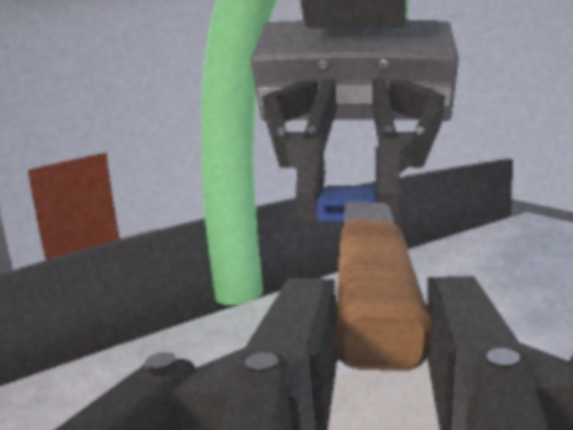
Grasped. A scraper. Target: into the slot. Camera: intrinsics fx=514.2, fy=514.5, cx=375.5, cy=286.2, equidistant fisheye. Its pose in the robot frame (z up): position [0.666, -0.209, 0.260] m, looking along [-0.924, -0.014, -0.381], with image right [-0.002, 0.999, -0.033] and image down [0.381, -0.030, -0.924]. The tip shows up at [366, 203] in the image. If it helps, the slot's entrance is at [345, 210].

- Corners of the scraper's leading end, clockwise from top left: [348, 201], [384, 203], [384, 206], [347, 204]
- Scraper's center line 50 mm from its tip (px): [370, 237]
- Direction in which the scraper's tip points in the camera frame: [-0.05, -0.37, 0.93]
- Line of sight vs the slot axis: 13°
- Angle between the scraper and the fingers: 3°

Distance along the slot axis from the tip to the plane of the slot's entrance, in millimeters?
Can't tell exactly from nearly end-on: probably 6 to 30 mm. A side view would help.
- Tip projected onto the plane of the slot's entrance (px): [366, 198]

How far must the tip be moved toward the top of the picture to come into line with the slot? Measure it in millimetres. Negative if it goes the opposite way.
-5.2

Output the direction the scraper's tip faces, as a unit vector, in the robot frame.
[-1.00, -0.05, -0.01]

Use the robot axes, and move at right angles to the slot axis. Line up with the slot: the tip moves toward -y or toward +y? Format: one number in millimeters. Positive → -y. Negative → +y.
9.4

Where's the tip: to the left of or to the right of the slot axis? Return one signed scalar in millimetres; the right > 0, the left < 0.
9.2

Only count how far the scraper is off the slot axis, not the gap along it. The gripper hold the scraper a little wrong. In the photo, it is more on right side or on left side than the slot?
Right side

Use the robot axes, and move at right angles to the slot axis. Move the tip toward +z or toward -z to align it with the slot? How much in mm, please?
-z, 4.9 mm

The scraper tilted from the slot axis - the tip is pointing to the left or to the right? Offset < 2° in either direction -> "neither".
Left

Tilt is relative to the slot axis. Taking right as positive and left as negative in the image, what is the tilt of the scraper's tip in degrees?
-3°

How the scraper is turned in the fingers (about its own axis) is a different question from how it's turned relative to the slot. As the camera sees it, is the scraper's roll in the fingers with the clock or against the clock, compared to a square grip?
with the clock

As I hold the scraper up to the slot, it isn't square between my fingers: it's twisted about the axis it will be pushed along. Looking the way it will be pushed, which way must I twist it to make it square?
Counterclockwise
